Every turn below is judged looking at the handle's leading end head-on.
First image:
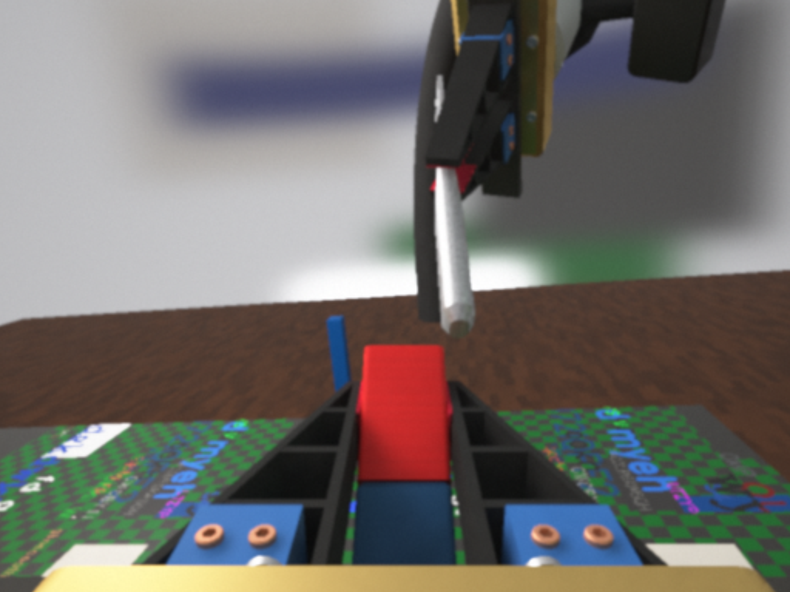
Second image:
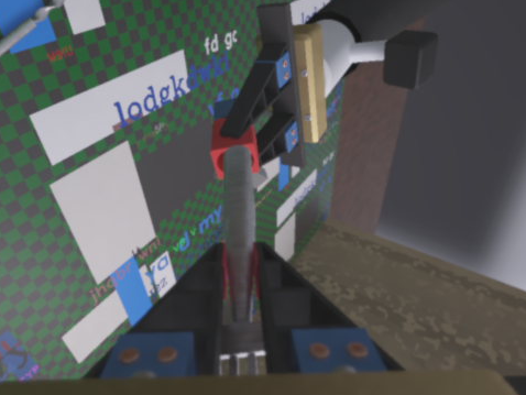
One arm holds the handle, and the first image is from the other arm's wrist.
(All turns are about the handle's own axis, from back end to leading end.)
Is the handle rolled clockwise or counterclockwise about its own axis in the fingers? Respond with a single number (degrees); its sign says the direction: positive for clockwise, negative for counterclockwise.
10
